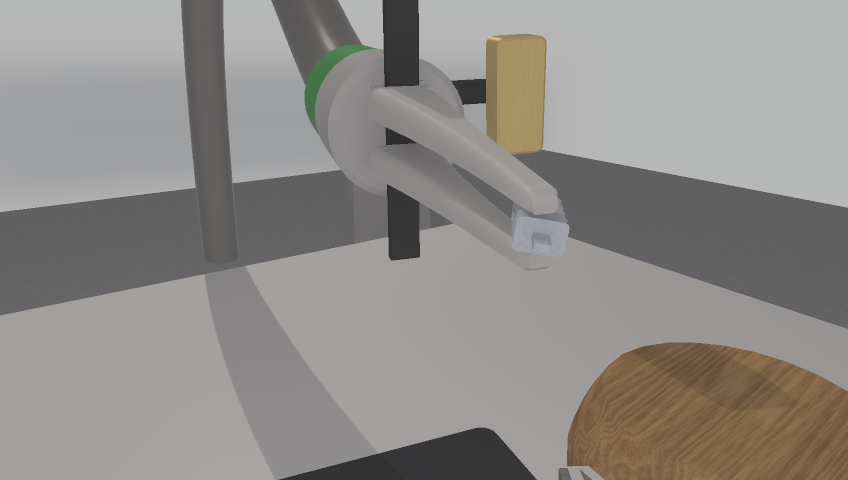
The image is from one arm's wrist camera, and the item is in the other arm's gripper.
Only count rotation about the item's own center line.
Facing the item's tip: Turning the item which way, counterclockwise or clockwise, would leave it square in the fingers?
counterclockwise
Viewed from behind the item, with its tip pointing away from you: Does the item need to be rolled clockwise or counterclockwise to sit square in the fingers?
clockwise
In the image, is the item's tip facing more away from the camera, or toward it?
toward
